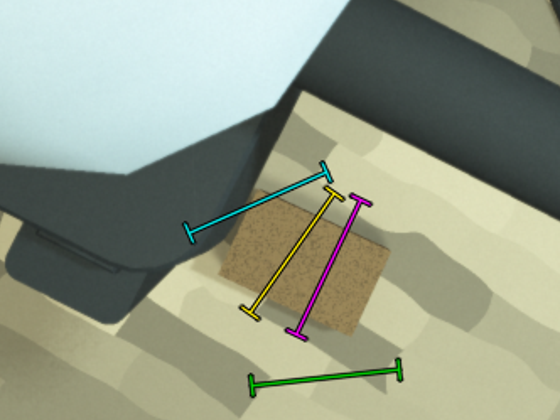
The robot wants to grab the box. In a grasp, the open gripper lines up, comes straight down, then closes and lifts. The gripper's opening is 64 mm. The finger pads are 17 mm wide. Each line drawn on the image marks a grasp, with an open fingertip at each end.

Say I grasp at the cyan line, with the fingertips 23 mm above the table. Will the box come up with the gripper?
No
